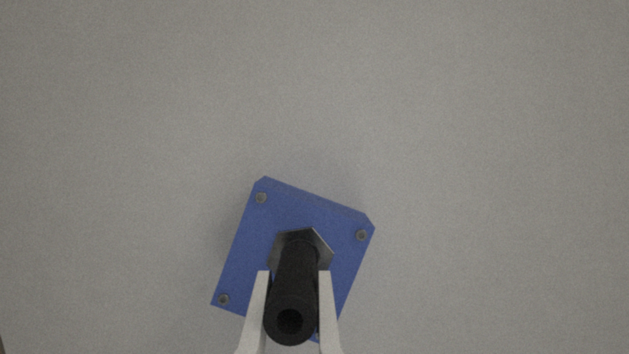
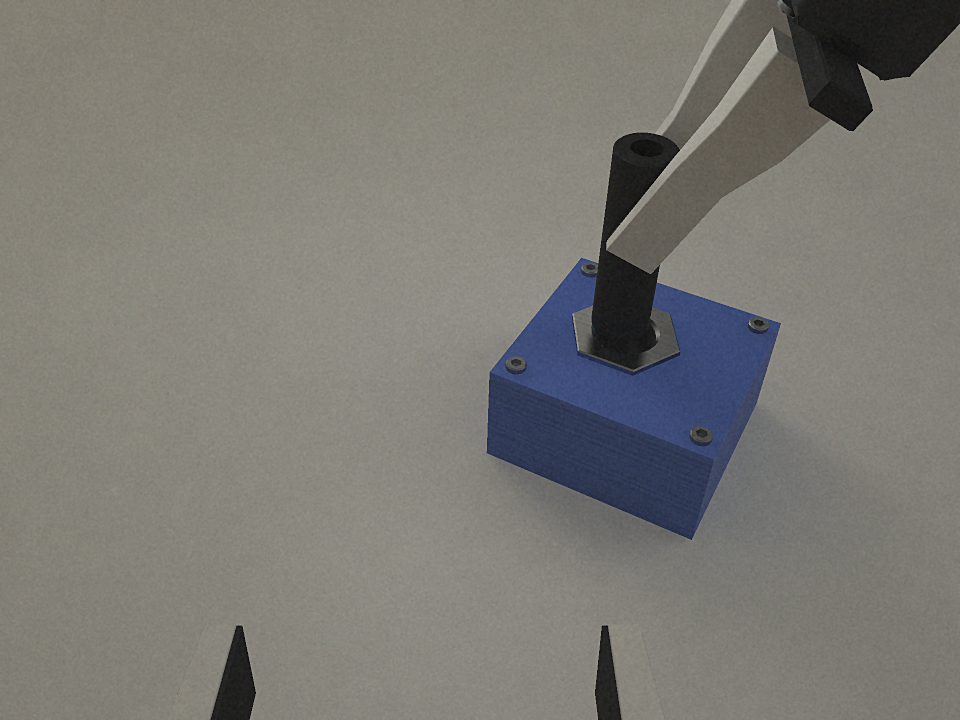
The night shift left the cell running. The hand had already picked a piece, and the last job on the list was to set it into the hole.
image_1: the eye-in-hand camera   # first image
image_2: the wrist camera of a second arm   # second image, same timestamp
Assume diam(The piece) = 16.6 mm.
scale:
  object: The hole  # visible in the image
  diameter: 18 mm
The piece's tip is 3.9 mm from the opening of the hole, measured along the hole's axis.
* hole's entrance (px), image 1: (299, 259)
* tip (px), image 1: (298, 257)
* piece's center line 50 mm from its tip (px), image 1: (291, 311)
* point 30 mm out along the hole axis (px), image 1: (296, 285)
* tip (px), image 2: (620, 321)
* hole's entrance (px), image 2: (625, 331)
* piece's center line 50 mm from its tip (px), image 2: (643, 169)
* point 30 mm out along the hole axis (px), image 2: (639, 246)
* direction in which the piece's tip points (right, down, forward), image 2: [-0.02, 0.74, 0.67]
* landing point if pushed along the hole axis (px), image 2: (618, 331)
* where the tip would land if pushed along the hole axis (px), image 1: (298, 255)
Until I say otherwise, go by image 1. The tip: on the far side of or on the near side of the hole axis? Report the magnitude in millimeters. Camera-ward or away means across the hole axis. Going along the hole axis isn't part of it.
near side, 2 mm
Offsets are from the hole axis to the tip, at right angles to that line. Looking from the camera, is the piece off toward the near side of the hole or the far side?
Near side
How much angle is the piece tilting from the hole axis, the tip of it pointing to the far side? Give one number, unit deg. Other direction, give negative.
0
